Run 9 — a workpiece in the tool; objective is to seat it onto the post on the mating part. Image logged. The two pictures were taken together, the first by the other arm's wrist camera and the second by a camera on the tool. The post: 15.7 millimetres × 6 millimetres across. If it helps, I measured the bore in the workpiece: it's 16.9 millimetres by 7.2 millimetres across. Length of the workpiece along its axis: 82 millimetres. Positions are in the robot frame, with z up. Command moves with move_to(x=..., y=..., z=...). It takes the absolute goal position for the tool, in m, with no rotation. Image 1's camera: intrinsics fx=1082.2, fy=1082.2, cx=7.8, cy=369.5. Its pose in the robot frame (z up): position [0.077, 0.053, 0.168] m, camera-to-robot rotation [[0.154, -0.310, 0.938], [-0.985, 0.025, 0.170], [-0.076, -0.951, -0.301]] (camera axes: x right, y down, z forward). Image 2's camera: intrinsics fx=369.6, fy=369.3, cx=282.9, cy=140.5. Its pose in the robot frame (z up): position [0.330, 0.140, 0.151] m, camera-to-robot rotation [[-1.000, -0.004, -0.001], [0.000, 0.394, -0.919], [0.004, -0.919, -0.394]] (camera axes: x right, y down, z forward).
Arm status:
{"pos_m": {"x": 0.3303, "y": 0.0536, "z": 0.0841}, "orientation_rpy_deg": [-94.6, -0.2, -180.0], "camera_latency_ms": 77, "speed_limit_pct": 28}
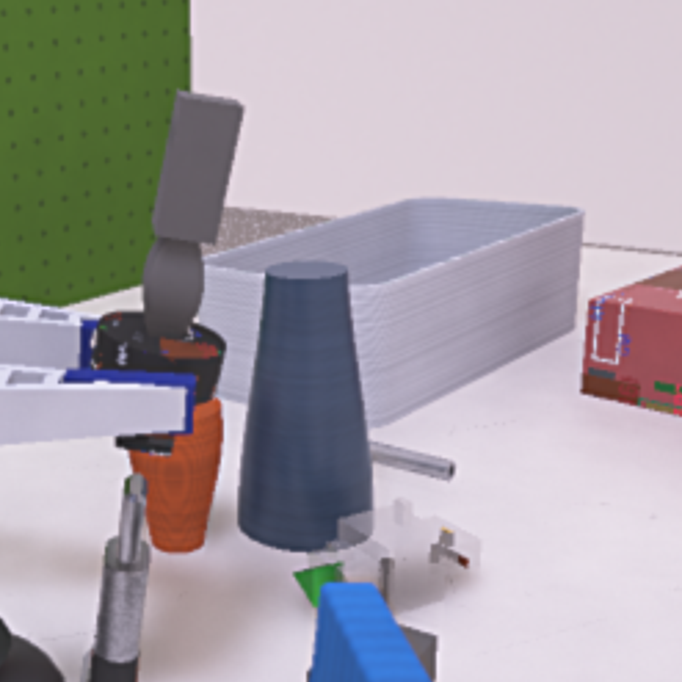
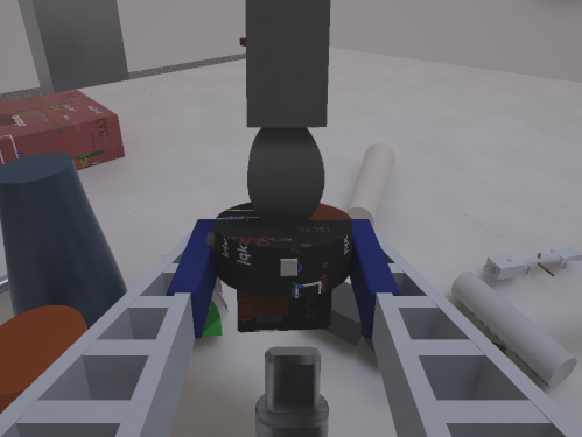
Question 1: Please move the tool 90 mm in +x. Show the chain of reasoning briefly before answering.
Now at {"x": 0.3303, "y": 0.0536, "z": 0.0841}
Move by {"x": 0.0900, "y": 0.0000, "z": 0.0000}
x: 0.3303 + 0.0900 = 0.4203
y: 0.0536 + 0.0000 = 0.0536
z: 0.0841 + 0.0000 = 0.0841
So: move_to(x=0.4203, y=0.0536, z=0.0841)
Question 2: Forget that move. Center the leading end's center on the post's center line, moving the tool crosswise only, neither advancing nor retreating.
move_to(x=0.3275, y=0.0535, z=0.0841)
